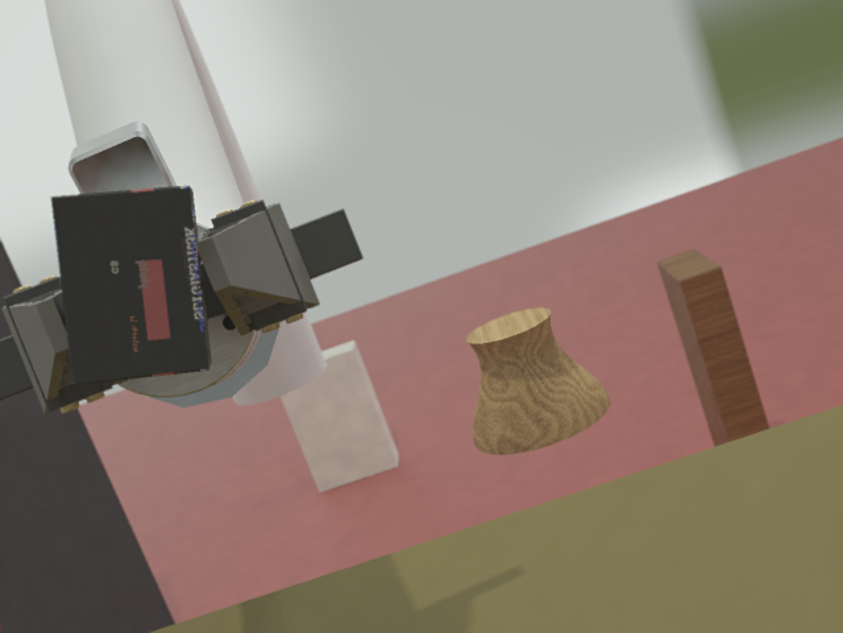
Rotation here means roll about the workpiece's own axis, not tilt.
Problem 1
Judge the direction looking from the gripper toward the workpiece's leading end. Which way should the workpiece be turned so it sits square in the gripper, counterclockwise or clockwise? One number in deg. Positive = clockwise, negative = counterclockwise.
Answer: 16
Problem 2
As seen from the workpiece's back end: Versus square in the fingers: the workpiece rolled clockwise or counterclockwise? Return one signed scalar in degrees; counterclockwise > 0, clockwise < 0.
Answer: 16
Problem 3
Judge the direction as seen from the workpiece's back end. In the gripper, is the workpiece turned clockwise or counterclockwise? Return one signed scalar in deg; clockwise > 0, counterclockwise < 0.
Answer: -16
